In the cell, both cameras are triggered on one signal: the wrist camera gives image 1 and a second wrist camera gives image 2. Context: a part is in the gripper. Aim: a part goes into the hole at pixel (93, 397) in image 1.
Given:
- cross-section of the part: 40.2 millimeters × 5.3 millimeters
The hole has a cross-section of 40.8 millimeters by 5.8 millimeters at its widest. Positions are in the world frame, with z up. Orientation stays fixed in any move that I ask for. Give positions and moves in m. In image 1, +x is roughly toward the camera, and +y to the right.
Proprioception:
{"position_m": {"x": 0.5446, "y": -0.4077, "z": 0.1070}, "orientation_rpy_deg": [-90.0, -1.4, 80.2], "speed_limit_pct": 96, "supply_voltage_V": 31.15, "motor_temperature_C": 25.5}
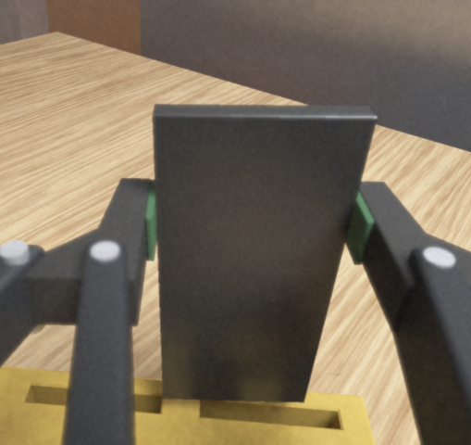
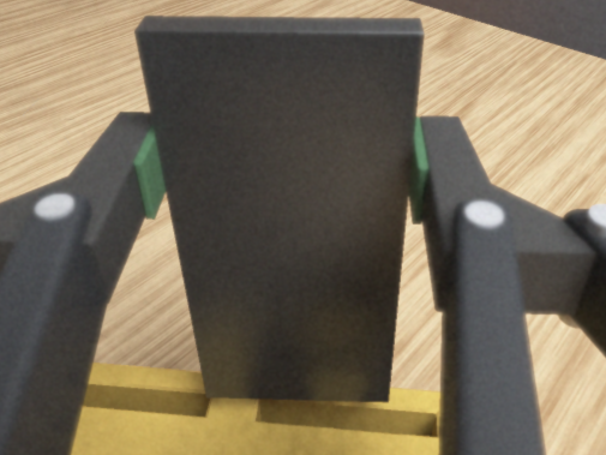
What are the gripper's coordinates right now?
{"x": 0.5446, "y": -0.4077, "z": 0.1070}
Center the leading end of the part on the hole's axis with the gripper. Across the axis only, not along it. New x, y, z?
{"x": 0.5372, "y": -0.4480, "z": 0.1070}
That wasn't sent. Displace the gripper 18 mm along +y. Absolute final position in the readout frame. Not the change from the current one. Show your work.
Now at {"x": 0.5446, "y": -0.4077, "z": 0.1070}
Move by {"x": 0.0000, "y": 0.0180, "z": 0.0000}
x: 0.5446 + 0.0000 = 0.5446
y: -0.4077 + 0.0180 = -0.3897
z: 0.1070 + 0.0000 = 0.1070
Answer: {"x": 0.5446, "y": -0.3897, "z": 0.1070}
